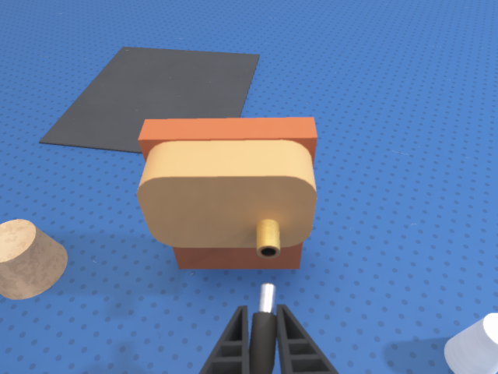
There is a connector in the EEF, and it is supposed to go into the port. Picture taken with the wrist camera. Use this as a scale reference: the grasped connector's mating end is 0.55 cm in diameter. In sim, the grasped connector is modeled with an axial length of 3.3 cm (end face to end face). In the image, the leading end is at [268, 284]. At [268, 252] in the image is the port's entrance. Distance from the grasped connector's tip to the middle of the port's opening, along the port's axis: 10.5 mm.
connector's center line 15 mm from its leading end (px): [264, 327]
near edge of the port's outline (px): [268, 247]
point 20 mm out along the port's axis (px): [269, 302]
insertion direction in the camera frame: [0.02, -0.73, 0.69]
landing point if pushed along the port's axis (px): [268, 259]
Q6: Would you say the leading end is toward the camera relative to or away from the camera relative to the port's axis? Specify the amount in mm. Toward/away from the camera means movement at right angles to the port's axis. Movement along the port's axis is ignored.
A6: 5.1 mm away
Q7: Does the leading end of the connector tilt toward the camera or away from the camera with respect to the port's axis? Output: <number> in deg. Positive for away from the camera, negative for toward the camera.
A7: -12
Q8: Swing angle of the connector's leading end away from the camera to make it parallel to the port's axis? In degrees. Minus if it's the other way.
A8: 12
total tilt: 14°
